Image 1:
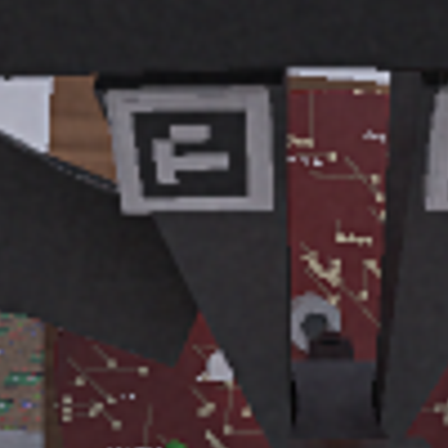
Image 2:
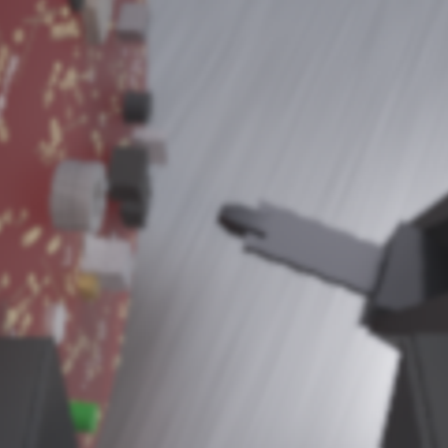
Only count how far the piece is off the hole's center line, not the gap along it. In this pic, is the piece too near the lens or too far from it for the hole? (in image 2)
Too near

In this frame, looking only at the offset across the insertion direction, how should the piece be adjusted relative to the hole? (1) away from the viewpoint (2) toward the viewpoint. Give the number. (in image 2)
1

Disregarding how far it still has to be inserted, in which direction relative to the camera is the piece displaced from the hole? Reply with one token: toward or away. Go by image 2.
toward

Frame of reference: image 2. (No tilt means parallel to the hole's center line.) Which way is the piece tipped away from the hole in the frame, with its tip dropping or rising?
rising
